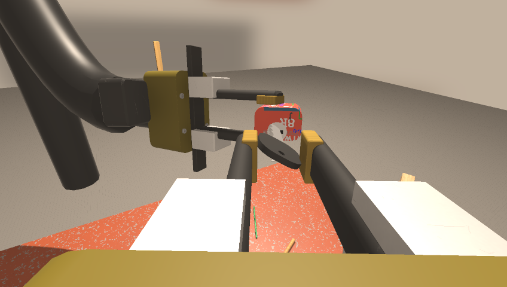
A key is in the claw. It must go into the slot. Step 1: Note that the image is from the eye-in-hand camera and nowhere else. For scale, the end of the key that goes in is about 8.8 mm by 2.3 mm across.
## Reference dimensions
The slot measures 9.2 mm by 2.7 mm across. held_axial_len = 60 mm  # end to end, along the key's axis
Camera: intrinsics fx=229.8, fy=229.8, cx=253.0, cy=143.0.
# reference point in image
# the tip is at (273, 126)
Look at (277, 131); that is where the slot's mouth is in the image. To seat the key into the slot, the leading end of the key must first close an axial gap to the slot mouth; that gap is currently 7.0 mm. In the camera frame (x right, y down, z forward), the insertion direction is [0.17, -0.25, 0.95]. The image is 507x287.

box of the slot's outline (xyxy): [270, 129, 283, 133]
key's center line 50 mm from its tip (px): (279, 152)
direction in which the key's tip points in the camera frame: [0.02, -0.34, 0.94]
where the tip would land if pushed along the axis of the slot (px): (273, 124)
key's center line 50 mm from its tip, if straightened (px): (264, 143)
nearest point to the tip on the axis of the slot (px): (276, 133)
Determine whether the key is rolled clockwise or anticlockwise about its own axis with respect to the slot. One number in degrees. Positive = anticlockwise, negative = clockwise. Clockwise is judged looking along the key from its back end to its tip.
-29
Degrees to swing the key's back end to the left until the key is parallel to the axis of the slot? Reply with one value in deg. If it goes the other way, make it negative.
9
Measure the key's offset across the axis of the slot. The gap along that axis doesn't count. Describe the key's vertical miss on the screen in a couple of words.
Too far up
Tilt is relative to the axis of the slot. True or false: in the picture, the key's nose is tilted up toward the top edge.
True
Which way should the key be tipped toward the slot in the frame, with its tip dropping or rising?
dropping
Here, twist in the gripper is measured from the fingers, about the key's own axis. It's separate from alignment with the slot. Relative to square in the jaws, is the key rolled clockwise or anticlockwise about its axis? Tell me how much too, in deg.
clockwise, 29°
